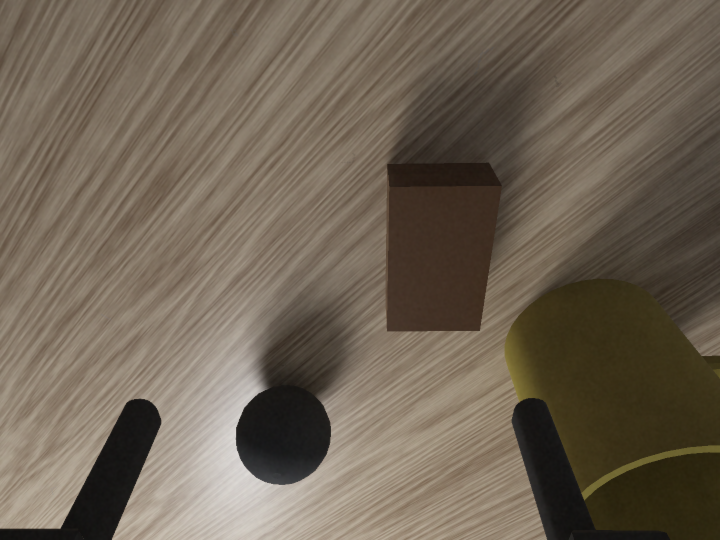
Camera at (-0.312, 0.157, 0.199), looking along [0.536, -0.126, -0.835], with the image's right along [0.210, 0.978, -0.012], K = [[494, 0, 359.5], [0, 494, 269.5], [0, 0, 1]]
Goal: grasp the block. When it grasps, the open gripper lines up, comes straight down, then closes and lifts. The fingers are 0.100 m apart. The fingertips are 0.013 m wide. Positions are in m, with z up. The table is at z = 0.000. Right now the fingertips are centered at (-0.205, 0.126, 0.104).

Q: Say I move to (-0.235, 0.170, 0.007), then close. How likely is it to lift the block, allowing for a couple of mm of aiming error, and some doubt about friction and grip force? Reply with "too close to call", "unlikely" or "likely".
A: unlikely
